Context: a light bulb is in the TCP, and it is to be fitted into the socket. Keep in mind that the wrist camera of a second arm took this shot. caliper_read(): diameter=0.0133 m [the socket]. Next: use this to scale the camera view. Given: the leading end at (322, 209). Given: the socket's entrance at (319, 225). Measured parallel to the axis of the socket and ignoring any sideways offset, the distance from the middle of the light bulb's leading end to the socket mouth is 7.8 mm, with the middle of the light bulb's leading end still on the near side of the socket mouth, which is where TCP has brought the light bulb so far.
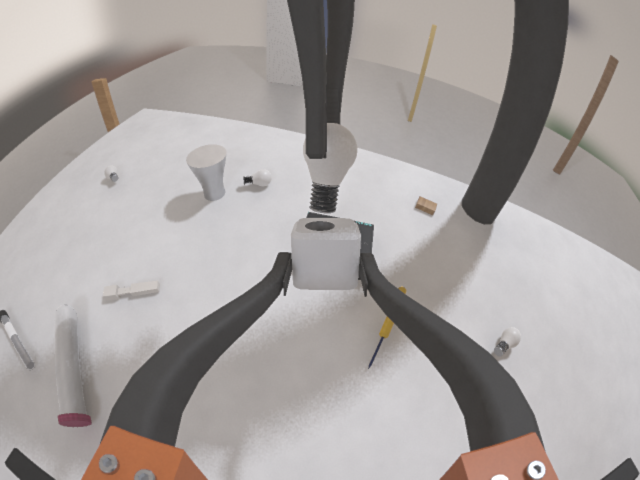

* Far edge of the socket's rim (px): (320, 221)
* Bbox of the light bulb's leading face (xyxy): [309, 205, 335, 213]
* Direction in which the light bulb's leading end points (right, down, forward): [-0.12, 0.92, 0.38]
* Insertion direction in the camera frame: [0.00, 0.93, 0.37]
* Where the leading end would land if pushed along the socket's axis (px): (322, 226)
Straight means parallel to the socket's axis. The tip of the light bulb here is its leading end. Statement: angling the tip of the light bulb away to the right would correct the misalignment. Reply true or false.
true
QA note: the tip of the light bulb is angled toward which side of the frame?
Left
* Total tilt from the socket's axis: 7°
